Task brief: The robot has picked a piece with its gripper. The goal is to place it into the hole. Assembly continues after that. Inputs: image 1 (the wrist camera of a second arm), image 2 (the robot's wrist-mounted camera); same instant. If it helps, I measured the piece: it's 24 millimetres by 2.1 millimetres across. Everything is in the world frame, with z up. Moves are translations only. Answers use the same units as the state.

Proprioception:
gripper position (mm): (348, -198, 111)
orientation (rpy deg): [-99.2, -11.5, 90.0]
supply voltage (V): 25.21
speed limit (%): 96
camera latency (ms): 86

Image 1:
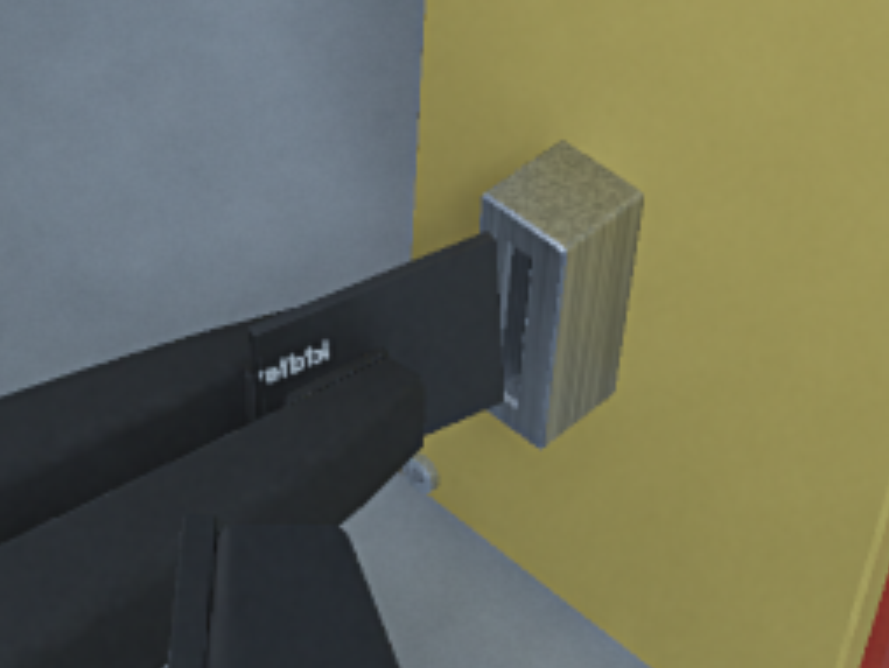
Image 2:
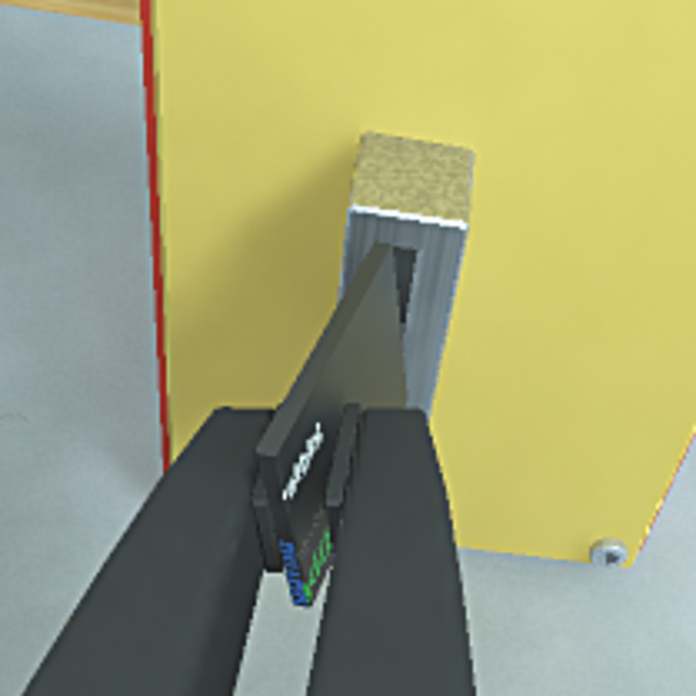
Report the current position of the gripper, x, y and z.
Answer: (348, -198, 111)
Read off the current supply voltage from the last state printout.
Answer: 25.21 V
